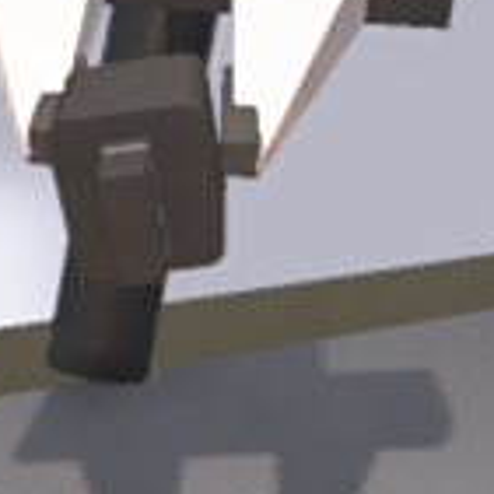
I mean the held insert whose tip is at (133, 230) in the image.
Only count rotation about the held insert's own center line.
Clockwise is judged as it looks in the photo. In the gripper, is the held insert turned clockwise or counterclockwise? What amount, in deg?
counterclockwise, 12.2°
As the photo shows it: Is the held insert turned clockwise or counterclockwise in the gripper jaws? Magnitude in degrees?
counterclockwise, 12.2°
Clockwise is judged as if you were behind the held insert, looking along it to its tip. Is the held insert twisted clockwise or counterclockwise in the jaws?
clockwise
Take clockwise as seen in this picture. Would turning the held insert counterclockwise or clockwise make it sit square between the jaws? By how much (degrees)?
clockwise, 12.2°
